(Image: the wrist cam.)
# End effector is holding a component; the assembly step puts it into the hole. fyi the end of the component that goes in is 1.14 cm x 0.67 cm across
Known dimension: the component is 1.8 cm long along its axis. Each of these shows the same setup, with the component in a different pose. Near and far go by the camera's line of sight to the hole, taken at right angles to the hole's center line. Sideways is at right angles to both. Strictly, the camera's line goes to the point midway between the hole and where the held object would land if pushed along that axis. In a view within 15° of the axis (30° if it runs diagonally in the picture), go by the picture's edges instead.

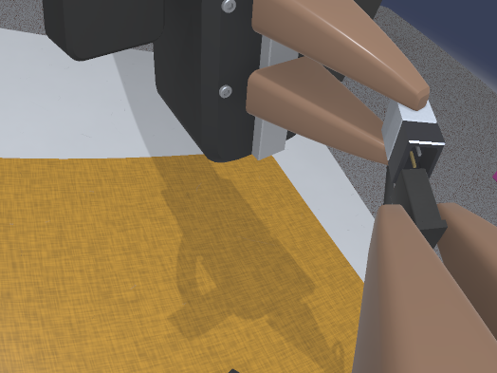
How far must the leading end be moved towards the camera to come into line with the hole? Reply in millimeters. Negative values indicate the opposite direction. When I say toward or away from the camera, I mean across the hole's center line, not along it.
3.8
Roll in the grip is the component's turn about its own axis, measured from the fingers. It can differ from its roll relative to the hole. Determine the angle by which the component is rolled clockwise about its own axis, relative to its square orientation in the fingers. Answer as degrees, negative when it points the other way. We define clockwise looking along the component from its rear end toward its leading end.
-3.3
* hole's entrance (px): (418, 165)

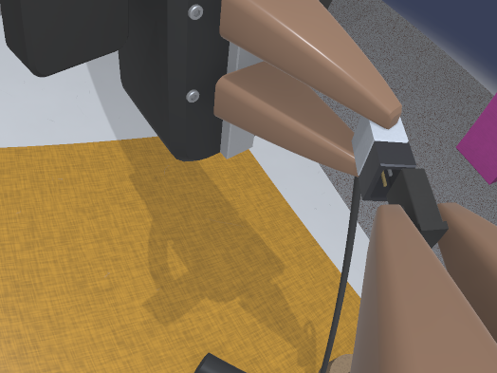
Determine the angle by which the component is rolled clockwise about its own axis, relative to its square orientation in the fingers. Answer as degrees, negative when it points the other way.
3.3
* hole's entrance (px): (389, 184)

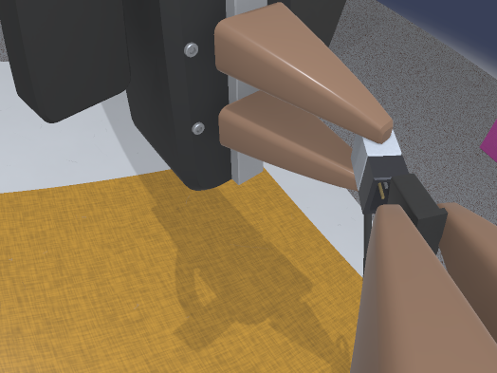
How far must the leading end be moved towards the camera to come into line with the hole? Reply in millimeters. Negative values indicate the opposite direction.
-2.0
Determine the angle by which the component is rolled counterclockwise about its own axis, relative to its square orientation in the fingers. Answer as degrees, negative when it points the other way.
7.7
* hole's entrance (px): (386, 197)

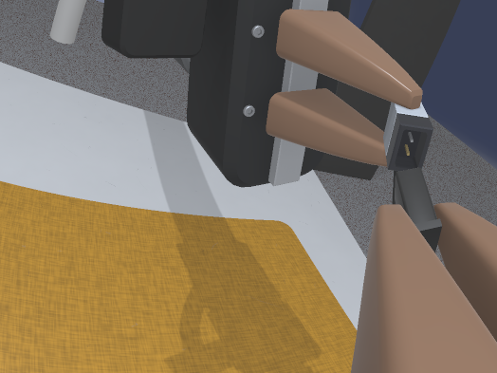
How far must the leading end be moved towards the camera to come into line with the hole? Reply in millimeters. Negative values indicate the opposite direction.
2.5
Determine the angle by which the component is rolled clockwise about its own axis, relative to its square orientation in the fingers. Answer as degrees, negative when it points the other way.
-16.7
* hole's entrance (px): (410, 150)

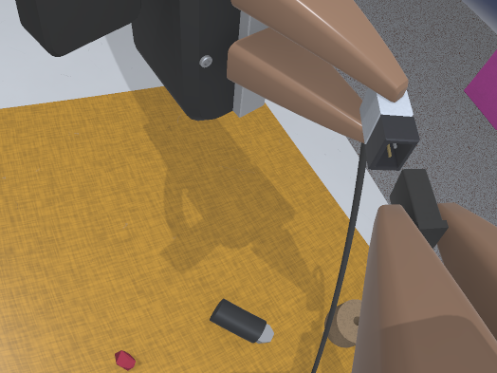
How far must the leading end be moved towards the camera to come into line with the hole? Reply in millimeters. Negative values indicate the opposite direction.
-0.7
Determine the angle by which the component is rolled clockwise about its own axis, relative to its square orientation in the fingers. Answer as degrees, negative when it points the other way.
0.0
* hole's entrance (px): (393, 156)

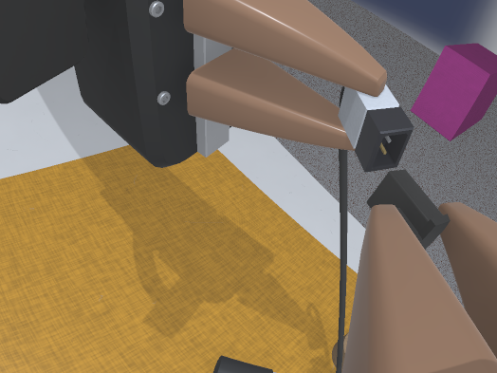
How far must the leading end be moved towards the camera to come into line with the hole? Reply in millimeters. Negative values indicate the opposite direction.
3.3
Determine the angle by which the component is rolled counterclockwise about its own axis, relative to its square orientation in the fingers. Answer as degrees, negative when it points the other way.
-18.6
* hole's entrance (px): (389, 151)

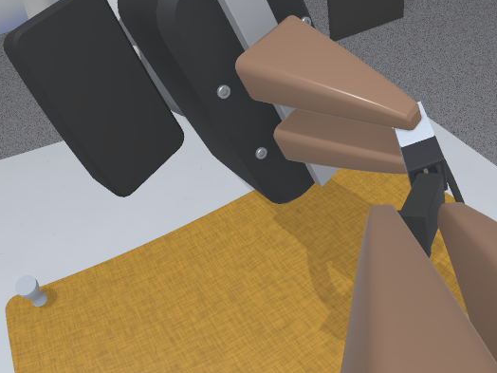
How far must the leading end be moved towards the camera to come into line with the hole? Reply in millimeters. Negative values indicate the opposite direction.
-0.1
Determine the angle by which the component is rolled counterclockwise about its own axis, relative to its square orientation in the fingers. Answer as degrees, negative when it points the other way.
25.6
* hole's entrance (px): (429, 181)
